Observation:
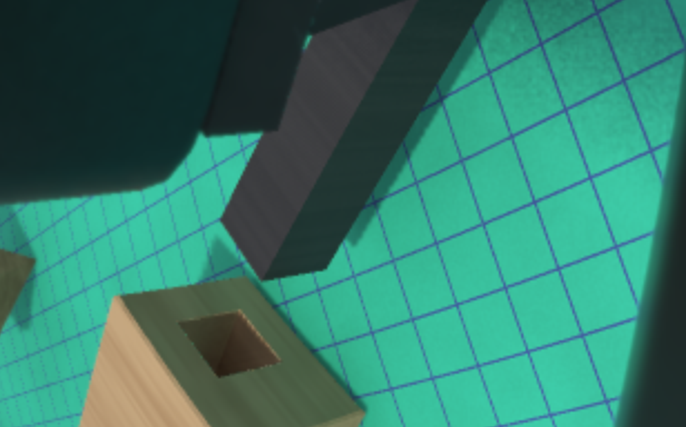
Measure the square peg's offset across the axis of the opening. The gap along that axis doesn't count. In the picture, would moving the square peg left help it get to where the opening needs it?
Yes
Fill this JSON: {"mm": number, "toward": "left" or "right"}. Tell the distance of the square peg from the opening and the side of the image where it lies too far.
{"mm": 1, "toward": "right"}
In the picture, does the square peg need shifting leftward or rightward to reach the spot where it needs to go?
It needs shifting leftward.
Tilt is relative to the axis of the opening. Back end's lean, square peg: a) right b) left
a
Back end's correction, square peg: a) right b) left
b
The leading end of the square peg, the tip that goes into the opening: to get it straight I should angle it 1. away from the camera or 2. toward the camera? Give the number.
2
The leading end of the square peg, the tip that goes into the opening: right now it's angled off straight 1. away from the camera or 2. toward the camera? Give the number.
1
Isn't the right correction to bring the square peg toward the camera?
No
